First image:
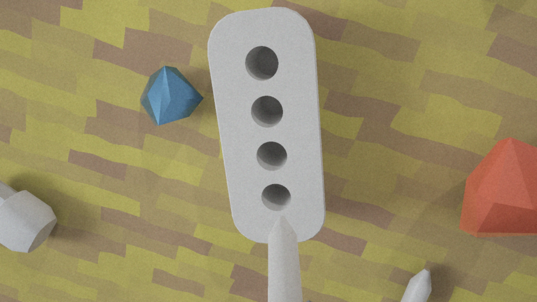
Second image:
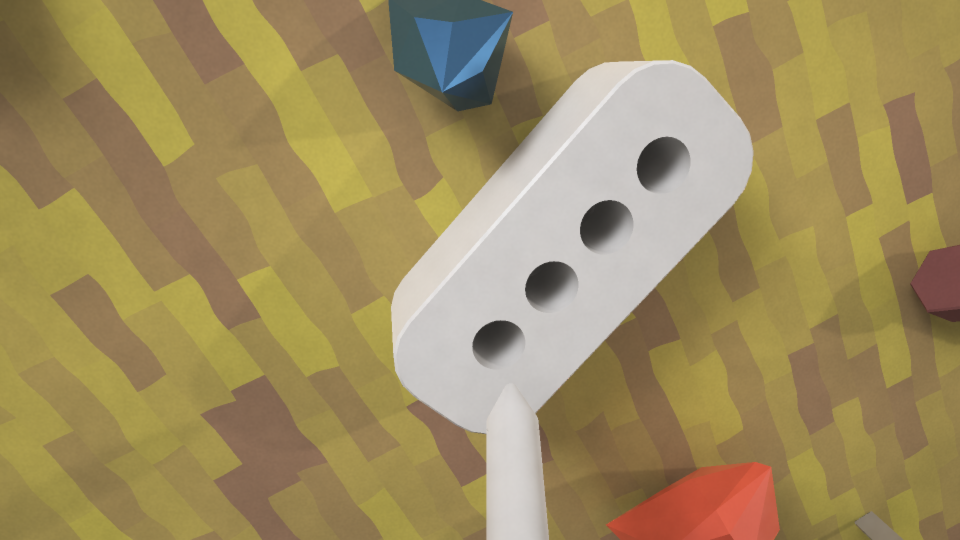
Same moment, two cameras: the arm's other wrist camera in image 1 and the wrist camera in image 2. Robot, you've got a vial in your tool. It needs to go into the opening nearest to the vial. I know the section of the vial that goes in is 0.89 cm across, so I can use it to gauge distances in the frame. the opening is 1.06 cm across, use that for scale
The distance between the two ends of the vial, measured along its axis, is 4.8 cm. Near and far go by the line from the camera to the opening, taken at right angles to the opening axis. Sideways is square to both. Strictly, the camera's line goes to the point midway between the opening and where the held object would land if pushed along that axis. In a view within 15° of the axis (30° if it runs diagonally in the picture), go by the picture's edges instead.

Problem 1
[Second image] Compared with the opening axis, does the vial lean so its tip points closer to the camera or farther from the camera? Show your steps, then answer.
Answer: Tip at (510, 387)
20 mm back along its center line: (515, 484)
If it were straight, that would be at (538, 454)
The difference has a component of 24.0 px farther from the camera
At about 5.34 px/mm, that's 24.0 / 5.34 = 4.5 mm
Its back end leans asin(4.5 / 20) = 13° that way, so its tip points closer to the camera
Answer: closer
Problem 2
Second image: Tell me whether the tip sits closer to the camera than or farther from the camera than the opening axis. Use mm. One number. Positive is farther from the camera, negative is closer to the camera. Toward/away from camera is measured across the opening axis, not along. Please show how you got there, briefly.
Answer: The second image: tip at (510, 387), opening at (499, 345)
The first image: tip at (281, 217), opening at (276, 197)
Let g be the gap along the axis, d the offset away from the second image's camera, and s the offset to the right in the second image
s ≈ -1.1 mm
In the second image it looks 7.9 mm out along the axis: 0.47 g + 0.88 d + 0.01 s = 7.9
In the first image it looks 3.3 mm across the axis (right is positive): 0.99 d + 0.16 s = 3.3
Solving: g = 10.3 mm, d = 3.5 mm
Answer: 3.5
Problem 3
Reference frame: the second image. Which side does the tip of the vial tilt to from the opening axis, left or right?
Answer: right
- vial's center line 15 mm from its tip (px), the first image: (283, 256)
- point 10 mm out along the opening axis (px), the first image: (272, 210)
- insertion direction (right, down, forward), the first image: [0.12, -0.30, 0.95]
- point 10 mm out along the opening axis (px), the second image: (509, 369)
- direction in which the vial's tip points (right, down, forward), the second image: [0.00, -0.59, 0.81]
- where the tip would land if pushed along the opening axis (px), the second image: (500, 362)
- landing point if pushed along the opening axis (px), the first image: (284, 203)
